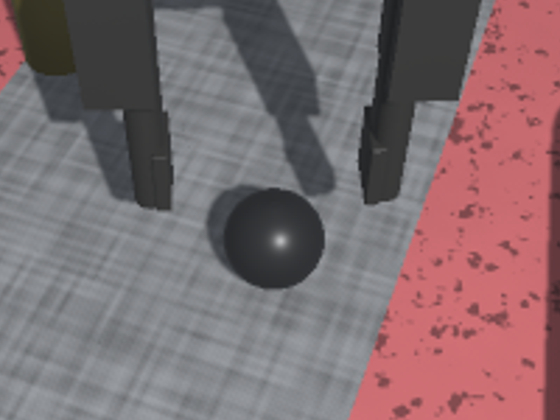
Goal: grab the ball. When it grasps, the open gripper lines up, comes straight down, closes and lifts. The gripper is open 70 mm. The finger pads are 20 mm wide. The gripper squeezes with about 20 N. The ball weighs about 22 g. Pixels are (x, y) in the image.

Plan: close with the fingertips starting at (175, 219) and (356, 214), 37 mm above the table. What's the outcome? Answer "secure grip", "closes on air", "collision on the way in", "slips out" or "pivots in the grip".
slips out
